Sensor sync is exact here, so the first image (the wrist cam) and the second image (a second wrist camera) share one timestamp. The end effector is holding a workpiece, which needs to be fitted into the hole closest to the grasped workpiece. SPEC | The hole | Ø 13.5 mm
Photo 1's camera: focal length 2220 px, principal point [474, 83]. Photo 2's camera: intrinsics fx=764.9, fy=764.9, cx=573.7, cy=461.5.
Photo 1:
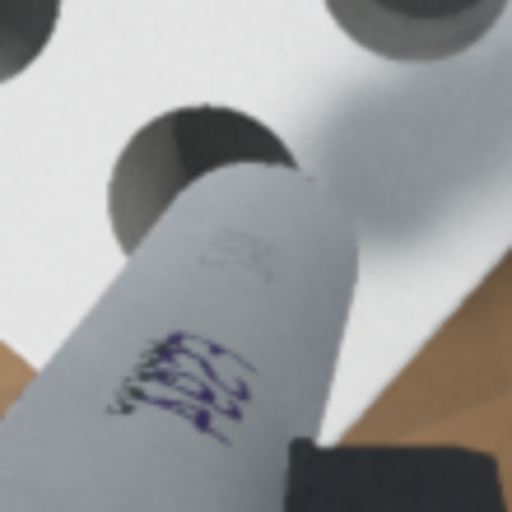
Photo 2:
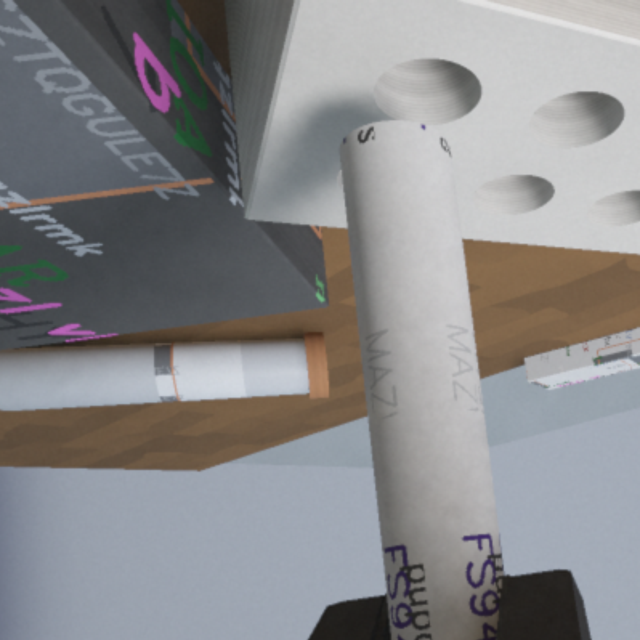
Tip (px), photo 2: [395, 152]
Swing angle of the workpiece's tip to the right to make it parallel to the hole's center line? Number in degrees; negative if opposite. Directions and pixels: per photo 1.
0.4
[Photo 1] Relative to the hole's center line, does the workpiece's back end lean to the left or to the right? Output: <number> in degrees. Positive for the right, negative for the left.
0.4
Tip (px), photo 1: [255, 264]
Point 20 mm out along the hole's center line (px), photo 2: [448, 244]
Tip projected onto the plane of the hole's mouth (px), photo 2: [388, 90]
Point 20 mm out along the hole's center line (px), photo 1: [163, 260]
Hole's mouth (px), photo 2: [428, 94]
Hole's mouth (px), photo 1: [206, 201]
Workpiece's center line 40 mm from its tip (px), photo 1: [173, 432]
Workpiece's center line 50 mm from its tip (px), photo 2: [444, 563]
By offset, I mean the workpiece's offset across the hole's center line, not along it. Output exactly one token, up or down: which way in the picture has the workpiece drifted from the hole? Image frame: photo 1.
down
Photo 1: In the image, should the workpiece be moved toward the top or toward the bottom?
Top
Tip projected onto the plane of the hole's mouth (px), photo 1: [268, 240]
